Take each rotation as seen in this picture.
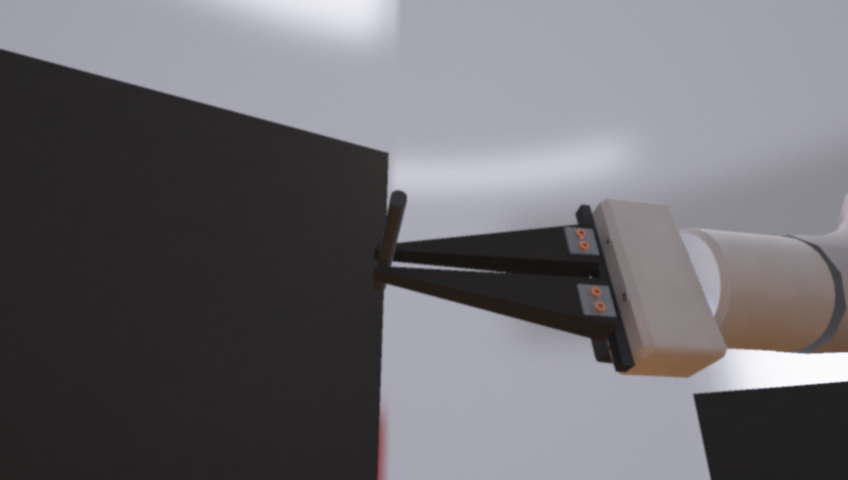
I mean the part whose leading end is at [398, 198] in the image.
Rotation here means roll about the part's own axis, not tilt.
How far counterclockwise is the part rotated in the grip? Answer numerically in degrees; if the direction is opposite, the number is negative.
-5
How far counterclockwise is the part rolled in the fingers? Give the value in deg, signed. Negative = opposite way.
-5
